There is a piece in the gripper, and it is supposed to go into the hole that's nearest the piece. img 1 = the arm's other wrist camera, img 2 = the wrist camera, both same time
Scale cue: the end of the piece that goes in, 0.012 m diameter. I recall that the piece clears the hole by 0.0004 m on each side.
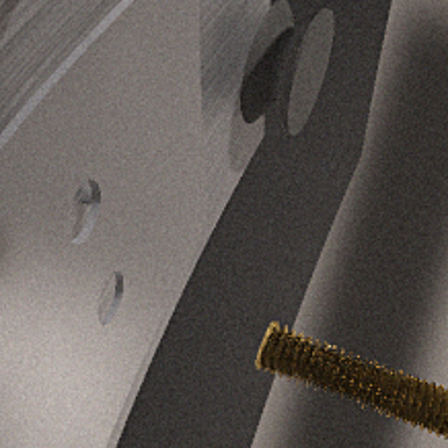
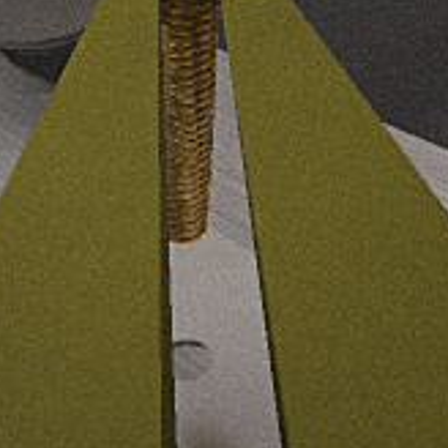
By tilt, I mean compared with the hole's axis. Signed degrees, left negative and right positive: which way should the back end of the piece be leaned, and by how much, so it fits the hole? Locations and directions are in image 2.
-6°

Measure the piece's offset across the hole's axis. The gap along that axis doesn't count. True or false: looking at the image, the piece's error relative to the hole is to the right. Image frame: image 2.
True

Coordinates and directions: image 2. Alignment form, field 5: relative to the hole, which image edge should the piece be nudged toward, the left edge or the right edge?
Left edge

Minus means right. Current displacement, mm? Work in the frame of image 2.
-1.7 mm

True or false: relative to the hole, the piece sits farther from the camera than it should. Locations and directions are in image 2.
True

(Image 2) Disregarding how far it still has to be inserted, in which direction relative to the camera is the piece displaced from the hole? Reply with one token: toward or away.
away
